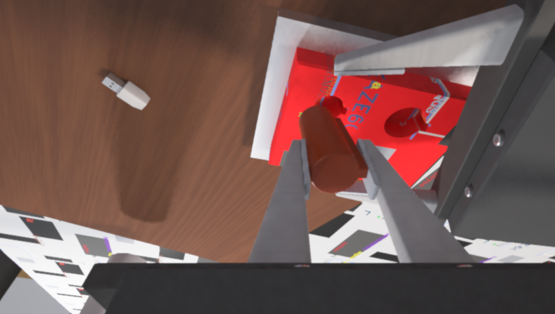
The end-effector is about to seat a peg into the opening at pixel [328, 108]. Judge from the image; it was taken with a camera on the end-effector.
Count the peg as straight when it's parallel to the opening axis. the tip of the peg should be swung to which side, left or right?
right
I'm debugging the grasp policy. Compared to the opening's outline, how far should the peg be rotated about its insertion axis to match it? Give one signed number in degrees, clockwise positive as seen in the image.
12°
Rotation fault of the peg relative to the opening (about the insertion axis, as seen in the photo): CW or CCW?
CCW
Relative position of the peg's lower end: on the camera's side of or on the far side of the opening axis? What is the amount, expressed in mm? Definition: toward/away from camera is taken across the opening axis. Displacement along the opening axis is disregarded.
camera's side, 17.2 mm
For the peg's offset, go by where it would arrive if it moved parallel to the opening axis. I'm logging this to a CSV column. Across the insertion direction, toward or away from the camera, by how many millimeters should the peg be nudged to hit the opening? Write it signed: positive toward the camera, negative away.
-17.2
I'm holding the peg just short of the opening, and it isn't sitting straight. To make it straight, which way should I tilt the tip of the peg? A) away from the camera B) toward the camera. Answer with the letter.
B
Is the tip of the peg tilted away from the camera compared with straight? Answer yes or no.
yes
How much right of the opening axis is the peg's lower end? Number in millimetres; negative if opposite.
-8.2
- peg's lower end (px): (315,121)
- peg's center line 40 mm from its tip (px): (331,164)
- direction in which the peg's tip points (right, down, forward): [-0.04, -0.51, 0.86]
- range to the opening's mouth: 17.5 cm
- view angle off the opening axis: 38°
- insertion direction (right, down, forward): [0.04, -0.73, 0.68]
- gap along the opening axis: 31.6 mm
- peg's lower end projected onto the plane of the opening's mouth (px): (313,87)
